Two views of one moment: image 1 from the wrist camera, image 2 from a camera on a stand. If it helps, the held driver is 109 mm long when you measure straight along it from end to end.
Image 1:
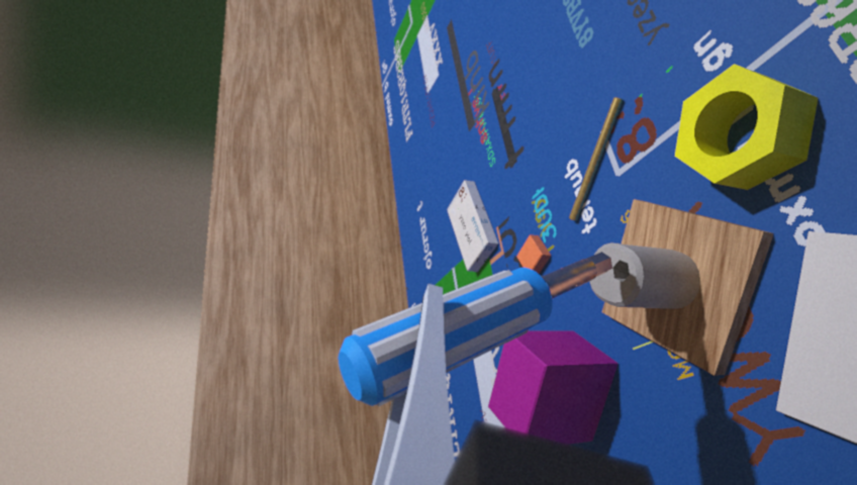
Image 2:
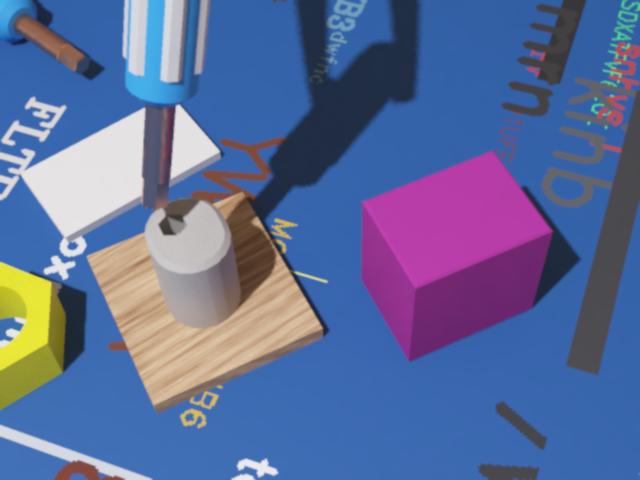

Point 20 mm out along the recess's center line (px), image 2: (162, 184)
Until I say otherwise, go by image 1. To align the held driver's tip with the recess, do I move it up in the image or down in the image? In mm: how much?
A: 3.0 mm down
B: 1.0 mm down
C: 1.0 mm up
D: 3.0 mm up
A
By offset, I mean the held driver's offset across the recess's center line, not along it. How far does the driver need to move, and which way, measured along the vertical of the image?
3.0 mm toward the bottom
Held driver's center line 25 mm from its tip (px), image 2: (158, 131)
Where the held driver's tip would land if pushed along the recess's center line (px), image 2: (160, 225)
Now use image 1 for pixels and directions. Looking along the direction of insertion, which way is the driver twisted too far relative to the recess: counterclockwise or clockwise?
clockwise
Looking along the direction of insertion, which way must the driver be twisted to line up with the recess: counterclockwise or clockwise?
counterclockwise
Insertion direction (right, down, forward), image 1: [0.90, 0.08, 0.42]
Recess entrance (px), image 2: (172, 224)
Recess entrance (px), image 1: (621, 270)
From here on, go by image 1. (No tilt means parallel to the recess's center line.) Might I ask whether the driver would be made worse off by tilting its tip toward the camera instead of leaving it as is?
No
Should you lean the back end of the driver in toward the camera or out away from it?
away
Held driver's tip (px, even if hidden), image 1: (604, 261)
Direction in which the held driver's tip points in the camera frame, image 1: [0.82, -0.26, 0.50]
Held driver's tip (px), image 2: (154, 203)
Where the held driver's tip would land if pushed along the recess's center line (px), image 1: (626, 263)
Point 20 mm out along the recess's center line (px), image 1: (582, 267)
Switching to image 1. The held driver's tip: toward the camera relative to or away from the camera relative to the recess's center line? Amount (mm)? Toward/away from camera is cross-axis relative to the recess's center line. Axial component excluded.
2.3 mm toward
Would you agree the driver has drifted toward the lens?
Yes
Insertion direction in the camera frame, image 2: [0.03, 0.57, 0.82]
